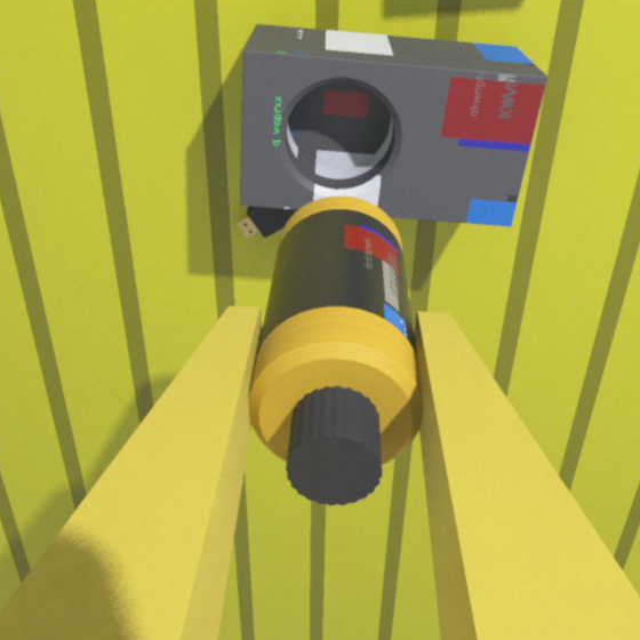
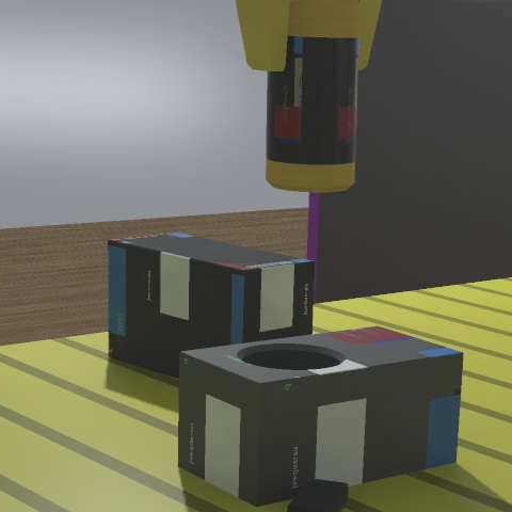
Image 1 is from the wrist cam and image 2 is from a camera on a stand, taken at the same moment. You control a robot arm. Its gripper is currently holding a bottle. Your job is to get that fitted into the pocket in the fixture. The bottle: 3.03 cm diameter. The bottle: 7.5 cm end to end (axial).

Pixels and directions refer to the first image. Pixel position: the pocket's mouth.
(340, 140)
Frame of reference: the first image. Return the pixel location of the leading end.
(340, 249)
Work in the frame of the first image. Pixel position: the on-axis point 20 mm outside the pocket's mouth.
(340, 162)
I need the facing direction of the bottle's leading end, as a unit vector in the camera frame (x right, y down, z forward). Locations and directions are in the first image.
[0.04, -0.53, 0.85]
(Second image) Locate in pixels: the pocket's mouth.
(291, 356)
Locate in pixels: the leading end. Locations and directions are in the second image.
(309, 186)
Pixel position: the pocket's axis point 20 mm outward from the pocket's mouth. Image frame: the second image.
(293, 301)
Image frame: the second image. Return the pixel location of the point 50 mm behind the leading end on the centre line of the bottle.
(313, 35)
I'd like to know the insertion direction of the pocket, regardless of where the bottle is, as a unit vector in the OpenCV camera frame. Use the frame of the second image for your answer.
[-0.05, 0.97, 0.26]
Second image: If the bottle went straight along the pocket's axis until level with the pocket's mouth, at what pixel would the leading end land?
(303, 360)
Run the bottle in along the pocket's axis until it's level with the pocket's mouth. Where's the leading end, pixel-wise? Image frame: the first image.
(338, 161)
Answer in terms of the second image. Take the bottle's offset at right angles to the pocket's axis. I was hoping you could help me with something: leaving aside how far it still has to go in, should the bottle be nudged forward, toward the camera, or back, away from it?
back
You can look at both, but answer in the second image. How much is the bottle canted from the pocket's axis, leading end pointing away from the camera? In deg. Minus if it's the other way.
1
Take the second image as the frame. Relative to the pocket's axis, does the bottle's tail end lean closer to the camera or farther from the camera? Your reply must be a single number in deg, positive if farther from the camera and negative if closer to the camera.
-1
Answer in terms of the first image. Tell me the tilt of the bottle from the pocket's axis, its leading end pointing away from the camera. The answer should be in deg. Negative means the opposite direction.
0
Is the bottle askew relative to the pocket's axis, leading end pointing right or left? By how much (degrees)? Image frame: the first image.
Right, 1°
